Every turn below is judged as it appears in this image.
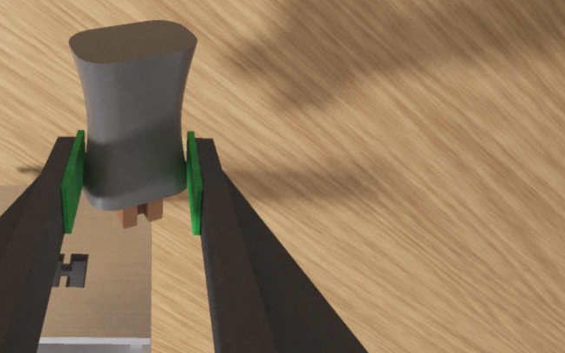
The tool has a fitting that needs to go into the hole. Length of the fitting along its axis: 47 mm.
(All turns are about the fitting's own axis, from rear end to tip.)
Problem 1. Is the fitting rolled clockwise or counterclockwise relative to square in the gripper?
Counterclockwise

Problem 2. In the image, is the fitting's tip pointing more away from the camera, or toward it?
Away

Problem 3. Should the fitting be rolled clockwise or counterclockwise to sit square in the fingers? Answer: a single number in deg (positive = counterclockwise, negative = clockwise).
-22.5
